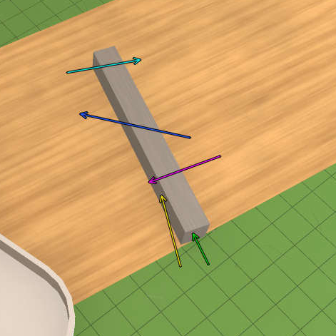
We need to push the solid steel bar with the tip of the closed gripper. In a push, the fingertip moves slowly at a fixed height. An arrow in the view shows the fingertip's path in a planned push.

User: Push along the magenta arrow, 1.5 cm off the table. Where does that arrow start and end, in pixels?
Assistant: From (219, 156) to (149, 182)

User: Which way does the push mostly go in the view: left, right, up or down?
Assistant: left

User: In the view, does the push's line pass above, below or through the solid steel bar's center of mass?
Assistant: Below it

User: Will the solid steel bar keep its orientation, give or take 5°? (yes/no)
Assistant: no
